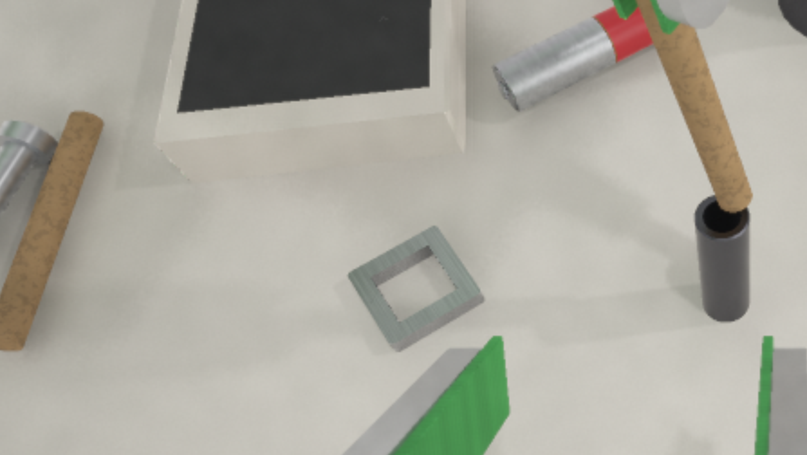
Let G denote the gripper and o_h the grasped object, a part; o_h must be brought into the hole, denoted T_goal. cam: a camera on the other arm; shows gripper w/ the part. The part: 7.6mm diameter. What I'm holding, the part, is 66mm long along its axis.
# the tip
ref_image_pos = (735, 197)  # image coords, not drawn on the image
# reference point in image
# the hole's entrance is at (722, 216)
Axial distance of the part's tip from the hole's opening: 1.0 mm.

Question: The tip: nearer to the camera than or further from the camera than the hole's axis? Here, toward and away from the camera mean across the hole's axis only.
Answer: further
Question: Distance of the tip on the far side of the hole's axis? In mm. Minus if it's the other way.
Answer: +4
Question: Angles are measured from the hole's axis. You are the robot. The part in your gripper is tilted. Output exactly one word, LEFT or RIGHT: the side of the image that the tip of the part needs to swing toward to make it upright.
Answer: LEFT
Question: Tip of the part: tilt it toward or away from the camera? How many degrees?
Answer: Away, 4.4°
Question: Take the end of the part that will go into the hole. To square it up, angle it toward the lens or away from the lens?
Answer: Away from the lens
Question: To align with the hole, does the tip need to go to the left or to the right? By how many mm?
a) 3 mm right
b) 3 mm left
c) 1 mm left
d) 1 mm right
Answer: b
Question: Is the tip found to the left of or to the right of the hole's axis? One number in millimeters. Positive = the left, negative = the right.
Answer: -3
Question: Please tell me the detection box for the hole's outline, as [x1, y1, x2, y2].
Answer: [702, 199, 741, 232]
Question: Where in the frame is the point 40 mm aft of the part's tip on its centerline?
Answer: (685, 65)
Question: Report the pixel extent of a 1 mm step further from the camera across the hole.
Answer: 4.0
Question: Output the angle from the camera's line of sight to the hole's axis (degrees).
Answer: 32.0°
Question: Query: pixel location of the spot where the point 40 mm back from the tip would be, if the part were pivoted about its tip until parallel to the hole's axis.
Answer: (732, 73)
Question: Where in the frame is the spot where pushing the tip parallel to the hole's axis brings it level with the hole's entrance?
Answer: (735, 200)
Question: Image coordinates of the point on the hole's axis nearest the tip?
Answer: (721, 213)
